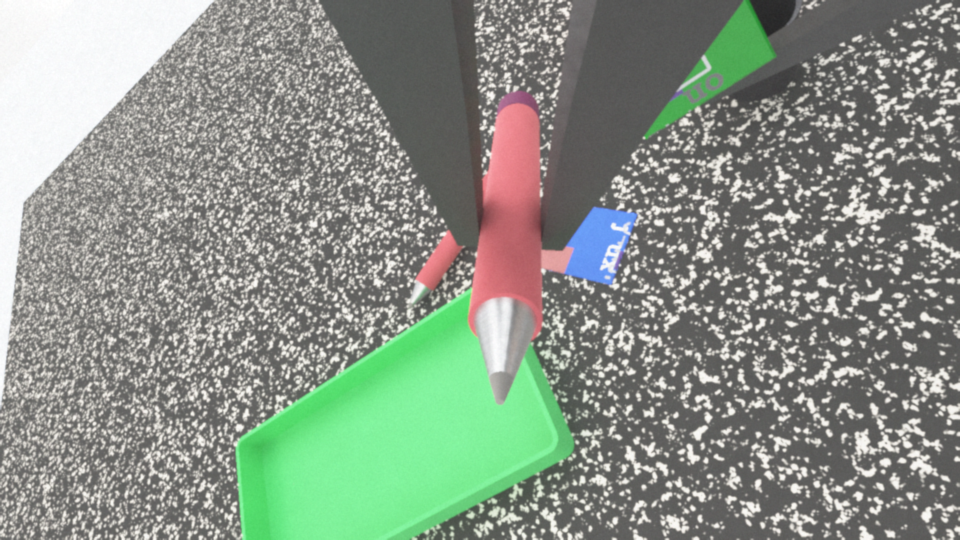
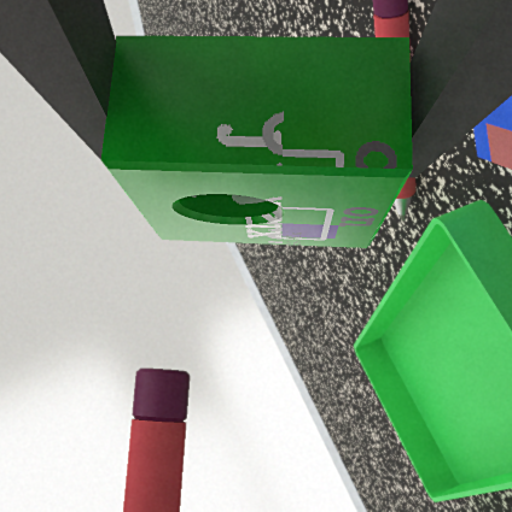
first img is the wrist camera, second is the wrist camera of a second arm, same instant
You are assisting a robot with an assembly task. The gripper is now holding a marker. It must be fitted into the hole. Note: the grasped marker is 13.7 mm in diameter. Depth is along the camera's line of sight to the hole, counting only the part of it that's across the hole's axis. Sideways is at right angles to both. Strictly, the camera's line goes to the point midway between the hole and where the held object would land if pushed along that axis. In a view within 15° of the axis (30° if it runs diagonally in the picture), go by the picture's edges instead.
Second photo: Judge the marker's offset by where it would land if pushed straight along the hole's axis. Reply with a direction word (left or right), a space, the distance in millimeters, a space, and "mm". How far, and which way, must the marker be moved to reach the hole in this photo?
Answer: right 11 mm
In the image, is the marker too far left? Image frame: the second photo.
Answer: Yes
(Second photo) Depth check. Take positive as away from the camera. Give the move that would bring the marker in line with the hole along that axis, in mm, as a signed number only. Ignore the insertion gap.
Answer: -55
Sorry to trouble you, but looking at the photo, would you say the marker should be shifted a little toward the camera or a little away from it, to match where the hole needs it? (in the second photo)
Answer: toward
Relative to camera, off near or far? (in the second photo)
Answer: Far
